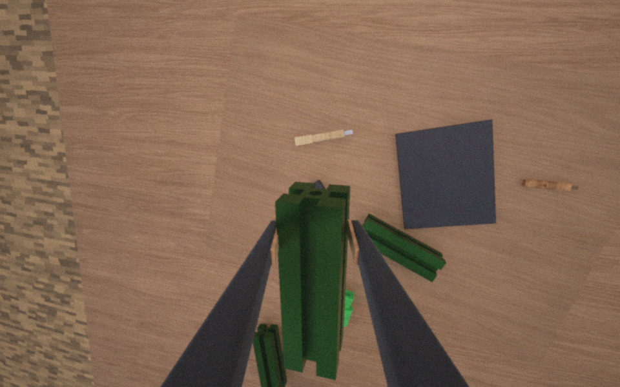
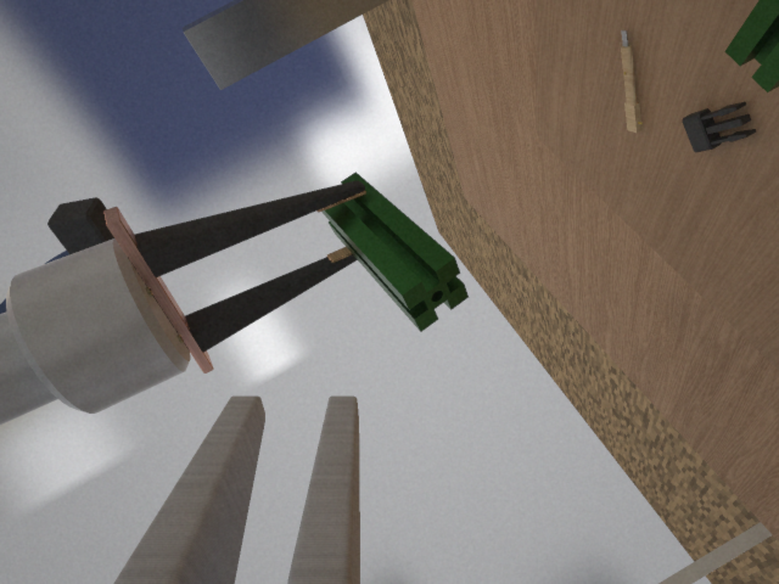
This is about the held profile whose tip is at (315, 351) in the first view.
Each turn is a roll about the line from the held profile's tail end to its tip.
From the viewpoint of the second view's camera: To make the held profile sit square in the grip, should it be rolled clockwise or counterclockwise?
Clockwise
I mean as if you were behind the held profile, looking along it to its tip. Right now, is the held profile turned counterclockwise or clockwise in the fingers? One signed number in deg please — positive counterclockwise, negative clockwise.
-13
